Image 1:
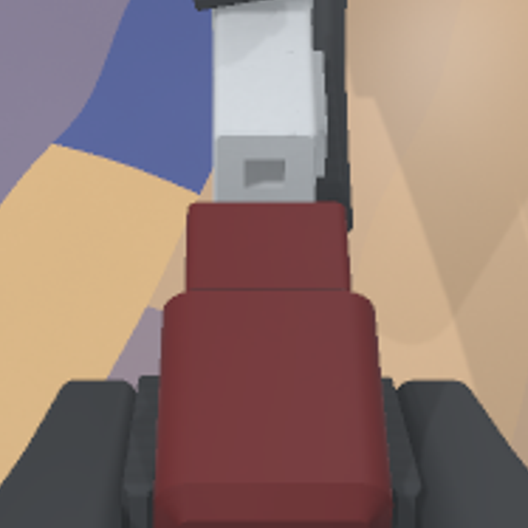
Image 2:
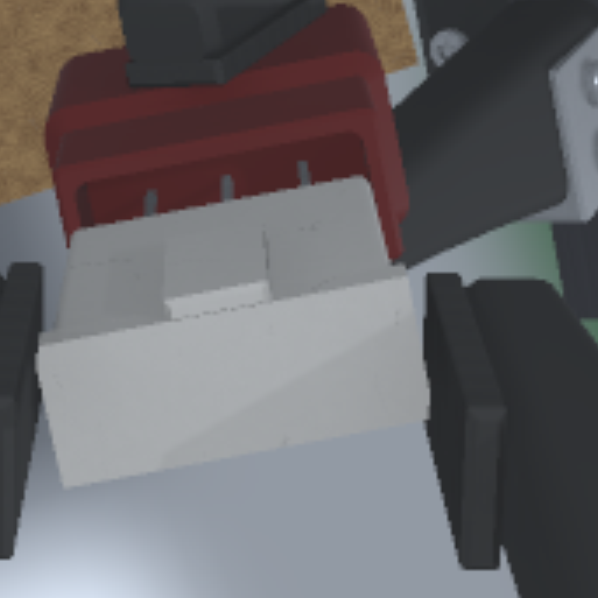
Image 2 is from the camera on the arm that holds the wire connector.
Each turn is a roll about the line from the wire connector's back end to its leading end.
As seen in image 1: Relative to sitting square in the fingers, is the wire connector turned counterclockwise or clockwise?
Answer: clockwise

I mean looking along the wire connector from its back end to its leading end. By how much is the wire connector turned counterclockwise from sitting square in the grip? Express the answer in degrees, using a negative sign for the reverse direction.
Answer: 13
